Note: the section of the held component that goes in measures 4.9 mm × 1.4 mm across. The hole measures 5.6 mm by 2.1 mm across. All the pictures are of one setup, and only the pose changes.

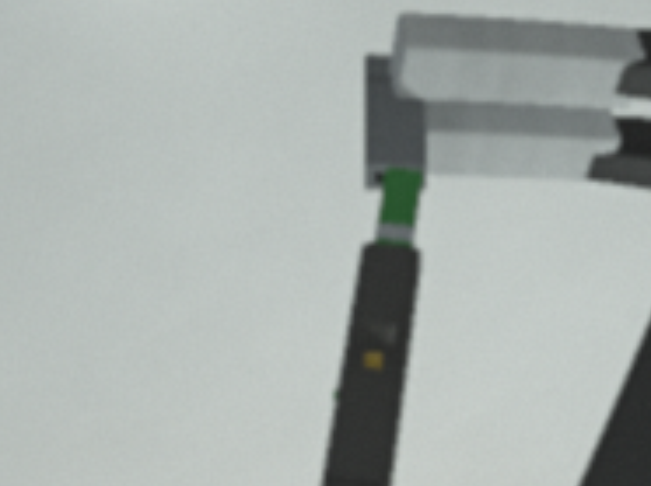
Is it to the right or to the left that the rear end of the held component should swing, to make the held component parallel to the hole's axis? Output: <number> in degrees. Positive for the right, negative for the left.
7.0
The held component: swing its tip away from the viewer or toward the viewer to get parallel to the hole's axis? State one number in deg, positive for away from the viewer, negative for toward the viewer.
-0.6
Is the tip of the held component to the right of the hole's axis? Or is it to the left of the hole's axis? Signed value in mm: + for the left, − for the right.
-1.2
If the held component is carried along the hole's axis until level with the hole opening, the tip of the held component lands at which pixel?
(404, 163)

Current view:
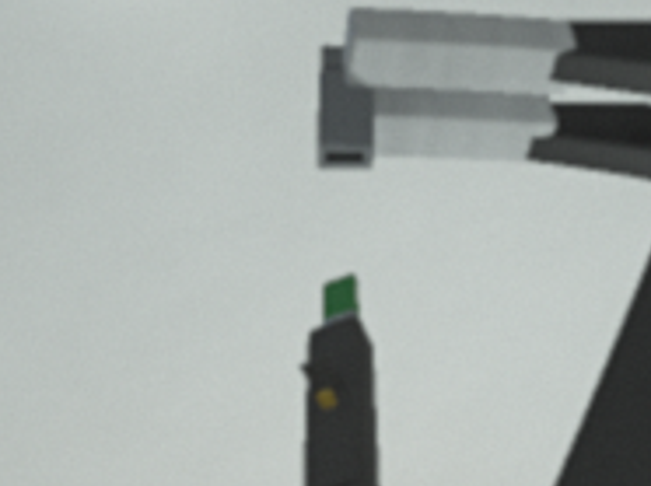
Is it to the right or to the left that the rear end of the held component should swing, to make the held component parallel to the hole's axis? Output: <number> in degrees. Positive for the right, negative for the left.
-0.7
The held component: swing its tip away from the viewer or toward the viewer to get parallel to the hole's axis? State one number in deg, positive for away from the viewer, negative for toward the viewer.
-20.5
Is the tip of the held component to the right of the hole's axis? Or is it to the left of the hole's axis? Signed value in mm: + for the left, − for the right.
0.3
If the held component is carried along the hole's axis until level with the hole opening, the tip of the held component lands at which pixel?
(342, 185)

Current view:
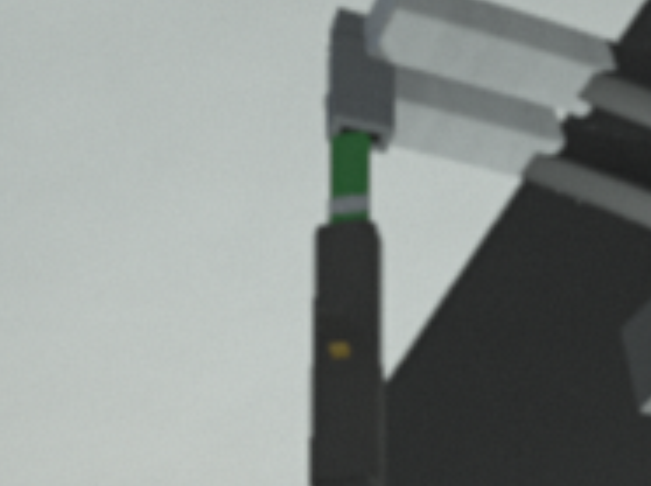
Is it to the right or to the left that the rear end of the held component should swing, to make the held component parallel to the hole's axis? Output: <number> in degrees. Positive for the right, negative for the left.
-0.2
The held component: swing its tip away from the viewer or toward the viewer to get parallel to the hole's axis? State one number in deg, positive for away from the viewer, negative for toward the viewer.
6.1
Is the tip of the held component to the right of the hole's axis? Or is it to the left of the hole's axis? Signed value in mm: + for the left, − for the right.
1.3
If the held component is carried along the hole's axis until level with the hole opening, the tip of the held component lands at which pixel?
(350, 122)

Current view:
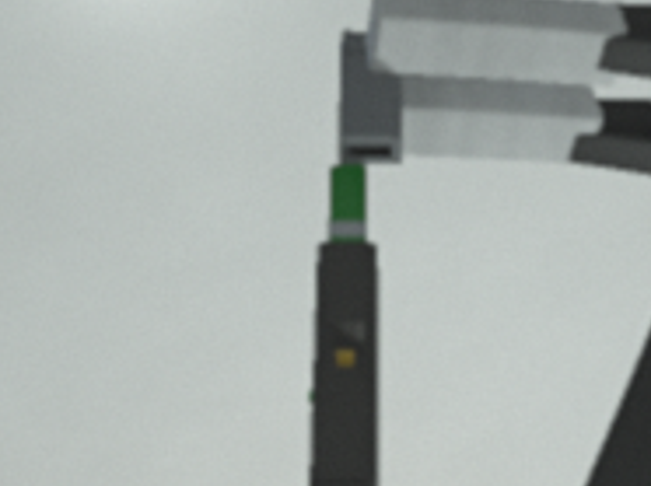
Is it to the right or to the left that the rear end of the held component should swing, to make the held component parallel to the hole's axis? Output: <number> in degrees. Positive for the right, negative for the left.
0.0
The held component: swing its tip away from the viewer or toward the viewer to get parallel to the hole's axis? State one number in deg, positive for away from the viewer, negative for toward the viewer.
2.2
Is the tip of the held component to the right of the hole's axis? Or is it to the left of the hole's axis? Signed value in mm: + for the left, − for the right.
2.7
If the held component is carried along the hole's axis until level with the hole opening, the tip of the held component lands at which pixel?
(348, 166)
